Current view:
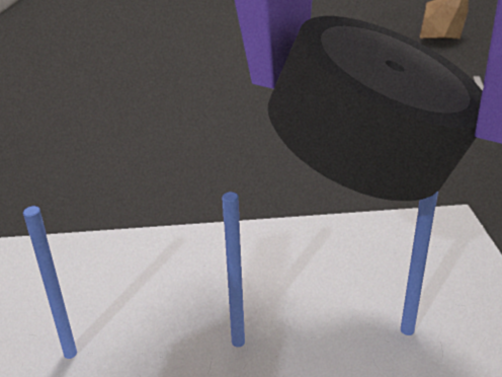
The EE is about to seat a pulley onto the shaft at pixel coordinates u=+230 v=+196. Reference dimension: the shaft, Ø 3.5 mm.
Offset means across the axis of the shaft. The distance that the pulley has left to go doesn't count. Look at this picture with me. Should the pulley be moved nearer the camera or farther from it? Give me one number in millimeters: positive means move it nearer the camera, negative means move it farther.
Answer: +9 mm
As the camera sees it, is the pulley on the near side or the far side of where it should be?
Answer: the far side
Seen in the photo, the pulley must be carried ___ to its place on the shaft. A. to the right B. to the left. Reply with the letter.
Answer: B
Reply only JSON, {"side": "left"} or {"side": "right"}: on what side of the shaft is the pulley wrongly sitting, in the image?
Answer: {"side": "right"}
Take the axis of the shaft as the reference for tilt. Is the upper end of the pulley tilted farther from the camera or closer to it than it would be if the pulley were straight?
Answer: closer
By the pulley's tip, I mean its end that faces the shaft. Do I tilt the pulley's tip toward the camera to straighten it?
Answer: Yes.
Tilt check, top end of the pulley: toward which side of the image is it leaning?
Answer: Right
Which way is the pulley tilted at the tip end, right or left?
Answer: Left
